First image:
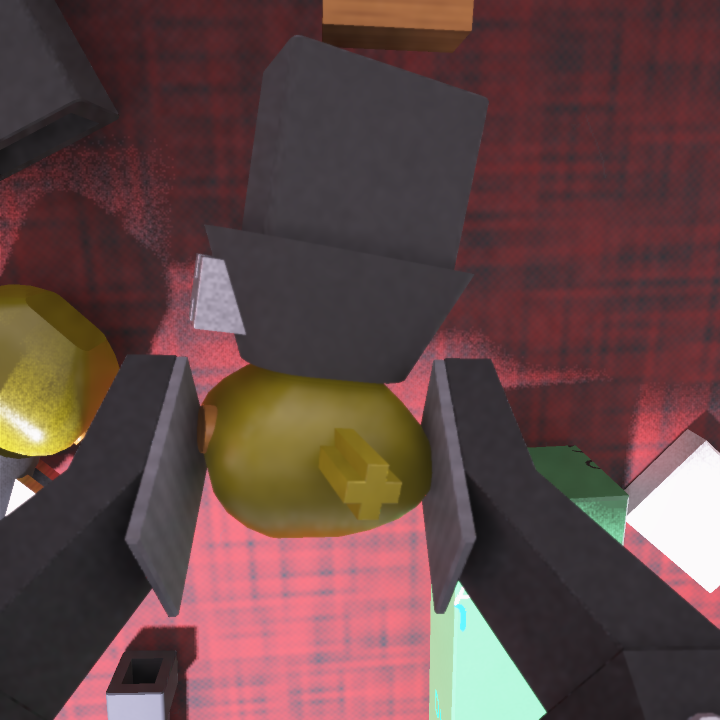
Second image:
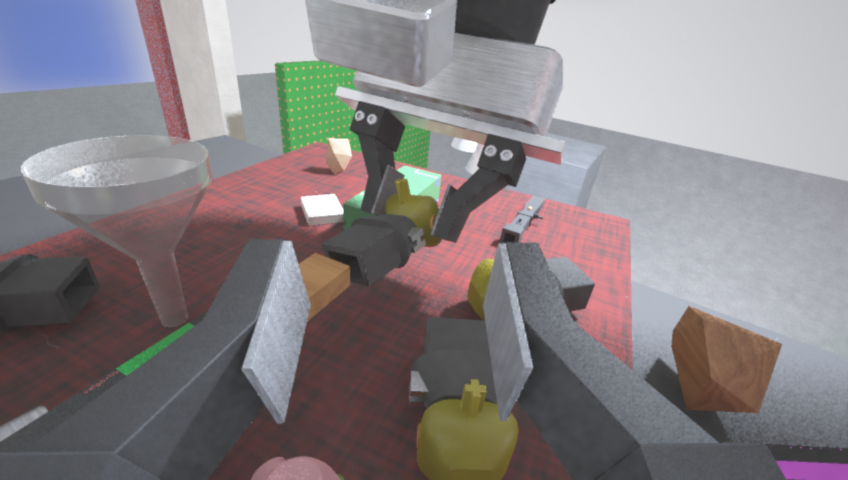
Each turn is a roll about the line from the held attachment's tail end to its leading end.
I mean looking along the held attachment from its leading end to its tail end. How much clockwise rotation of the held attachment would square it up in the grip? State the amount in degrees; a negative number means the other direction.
18
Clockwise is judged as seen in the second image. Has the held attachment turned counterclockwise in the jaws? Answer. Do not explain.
Yes
